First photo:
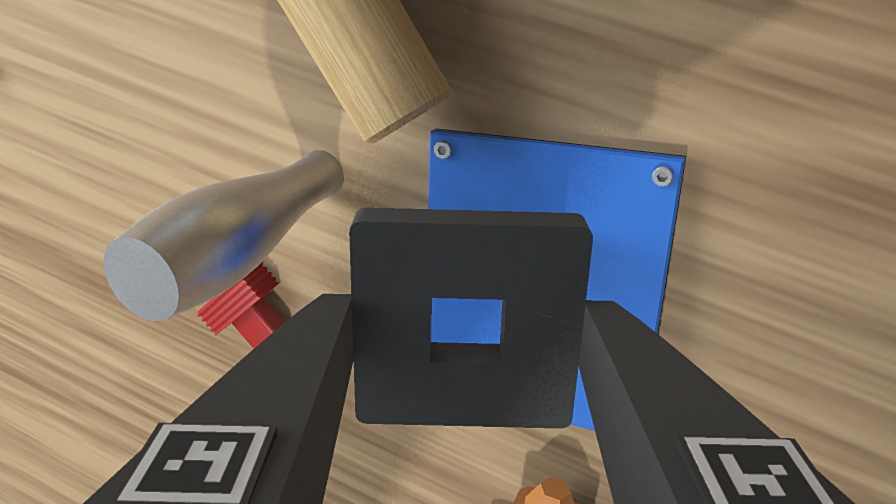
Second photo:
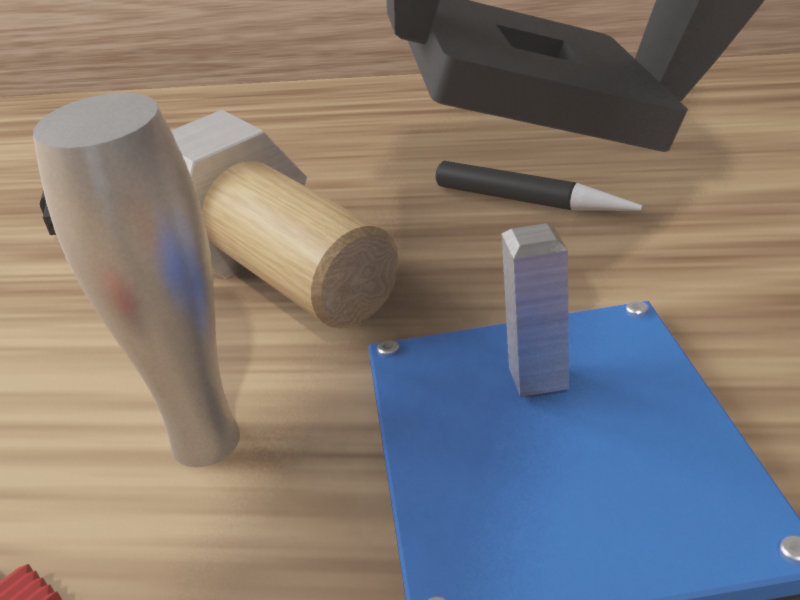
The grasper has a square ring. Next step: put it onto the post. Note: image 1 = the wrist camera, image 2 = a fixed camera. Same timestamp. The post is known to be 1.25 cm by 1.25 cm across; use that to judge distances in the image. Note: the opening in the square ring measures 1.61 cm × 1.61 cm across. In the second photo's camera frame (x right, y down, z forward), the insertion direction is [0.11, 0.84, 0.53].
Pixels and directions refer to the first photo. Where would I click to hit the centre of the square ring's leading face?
(466, 312)
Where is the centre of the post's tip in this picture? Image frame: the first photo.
(504, 283)
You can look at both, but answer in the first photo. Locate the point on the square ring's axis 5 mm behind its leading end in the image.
(467, 323)
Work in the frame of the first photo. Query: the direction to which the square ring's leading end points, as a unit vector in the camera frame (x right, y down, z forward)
[0.01, -0.39, 0.92]
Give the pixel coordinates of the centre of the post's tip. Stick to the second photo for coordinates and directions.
(533, 234)
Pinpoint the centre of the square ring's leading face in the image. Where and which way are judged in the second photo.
(525, 84)
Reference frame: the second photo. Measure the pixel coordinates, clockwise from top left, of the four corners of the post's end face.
(511, 228), (546, 223), (556, 239), (519, 245)
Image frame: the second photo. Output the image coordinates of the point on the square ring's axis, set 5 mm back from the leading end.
(533, 61)
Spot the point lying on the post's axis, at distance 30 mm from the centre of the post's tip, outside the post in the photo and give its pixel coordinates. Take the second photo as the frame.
(529, 109)
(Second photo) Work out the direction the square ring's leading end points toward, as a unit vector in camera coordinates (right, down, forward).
[-0.25, 0.82, 0.51]
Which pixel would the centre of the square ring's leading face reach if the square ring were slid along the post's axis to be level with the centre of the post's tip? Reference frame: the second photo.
(530, 222)
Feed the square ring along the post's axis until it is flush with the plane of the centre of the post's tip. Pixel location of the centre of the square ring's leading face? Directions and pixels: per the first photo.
(508, 264)
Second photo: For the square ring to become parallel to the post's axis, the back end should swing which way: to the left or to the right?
left
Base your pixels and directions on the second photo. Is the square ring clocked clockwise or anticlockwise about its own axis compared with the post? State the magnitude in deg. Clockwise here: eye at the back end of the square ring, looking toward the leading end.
0°
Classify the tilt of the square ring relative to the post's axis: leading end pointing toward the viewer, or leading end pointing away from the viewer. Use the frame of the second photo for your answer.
toward
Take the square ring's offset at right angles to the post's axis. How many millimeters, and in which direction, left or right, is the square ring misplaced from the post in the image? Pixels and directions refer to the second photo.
0.6 mm, left
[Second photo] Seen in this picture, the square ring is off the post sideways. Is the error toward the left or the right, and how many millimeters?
Toward the left, 0.6 mm
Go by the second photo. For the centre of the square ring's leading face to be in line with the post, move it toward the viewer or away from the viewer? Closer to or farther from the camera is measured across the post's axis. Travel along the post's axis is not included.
toward
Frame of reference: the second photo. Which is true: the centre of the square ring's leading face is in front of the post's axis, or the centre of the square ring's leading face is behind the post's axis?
behind
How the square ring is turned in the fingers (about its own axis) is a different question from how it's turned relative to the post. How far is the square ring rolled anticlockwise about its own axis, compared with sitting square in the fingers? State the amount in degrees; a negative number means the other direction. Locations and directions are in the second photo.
0
